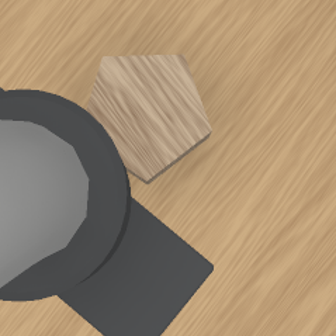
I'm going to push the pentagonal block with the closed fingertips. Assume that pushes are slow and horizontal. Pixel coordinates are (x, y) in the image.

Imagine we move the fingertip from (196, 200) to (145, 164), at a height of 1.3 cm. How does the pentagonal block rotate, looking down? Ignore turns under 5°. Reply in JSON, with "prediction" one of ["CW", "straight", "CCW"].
{"prediction": "CW"}
